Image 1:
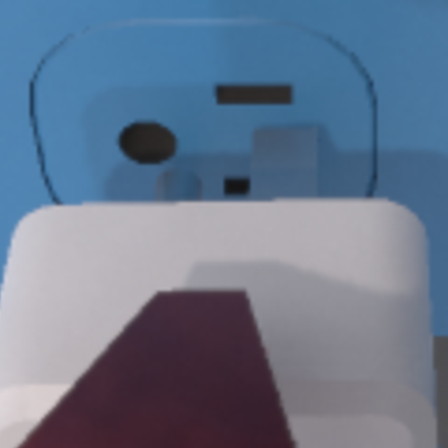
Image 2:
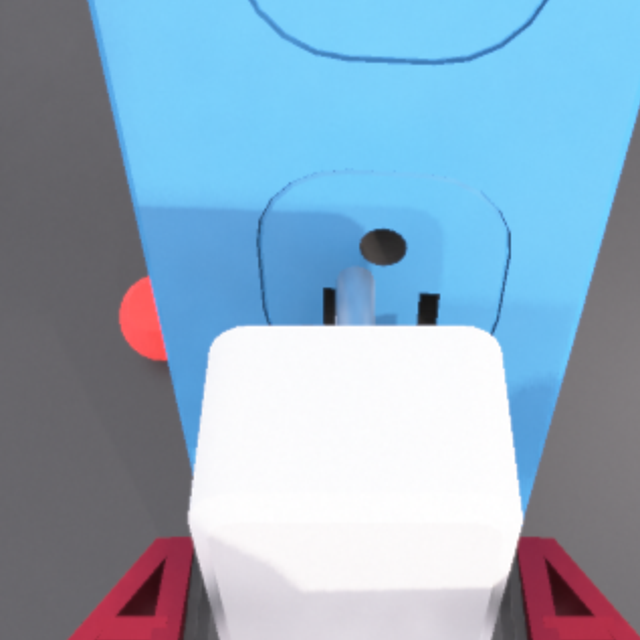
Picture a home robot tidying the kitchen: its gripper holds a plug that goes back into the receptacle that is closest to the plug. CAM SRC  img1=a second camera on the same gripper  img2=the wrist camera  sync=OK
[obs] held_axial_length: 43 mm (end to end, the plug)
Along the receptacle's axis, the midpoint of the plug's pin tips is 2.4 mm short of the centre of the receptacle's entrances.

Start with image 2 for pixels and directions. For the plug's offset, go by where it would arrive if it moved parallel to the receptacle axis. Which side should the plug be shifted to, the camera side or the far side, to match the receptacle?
The camera side, 3 mm.
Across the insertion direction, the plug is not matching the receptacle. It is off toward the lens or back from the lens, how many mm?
Back from the lens, 3 mm.
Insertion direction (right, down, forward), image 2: [0.06, -0.80, 0.60]
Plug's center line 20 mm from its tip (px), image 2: (355, 431)
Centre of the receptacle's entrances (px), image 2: (381, 282)
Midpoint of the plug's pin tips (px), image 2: (355, 311)
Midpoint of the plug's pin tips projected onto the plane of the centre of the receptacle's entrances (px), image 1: (238, 165)
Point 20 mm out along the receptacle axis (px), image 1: (193, 292)
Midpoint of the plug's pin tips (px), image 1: (237, 181)
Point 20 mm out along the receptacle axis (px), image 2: (373, 400)
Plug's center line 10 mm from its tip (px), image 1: (233, 250)
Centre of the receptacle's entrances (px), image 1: (206, 142)
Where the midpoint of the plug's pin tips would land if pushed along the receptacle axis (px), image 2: (356, 299)
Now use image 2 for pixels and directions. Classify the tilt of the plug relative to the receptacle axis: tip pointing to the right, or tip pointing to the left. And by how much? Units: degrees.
4 degrees left
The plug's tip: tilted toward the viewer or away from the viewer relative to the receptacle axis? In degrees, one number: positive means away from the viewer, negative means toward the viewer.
0
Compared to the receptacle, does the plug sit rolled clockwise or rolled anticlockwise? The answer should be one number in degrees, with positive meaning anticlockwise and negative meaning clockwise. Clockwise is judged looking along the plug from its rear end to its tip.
1
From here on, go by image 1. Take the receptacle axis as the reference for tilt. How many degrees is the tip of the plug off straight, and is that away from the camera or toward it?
4°, away from the camera
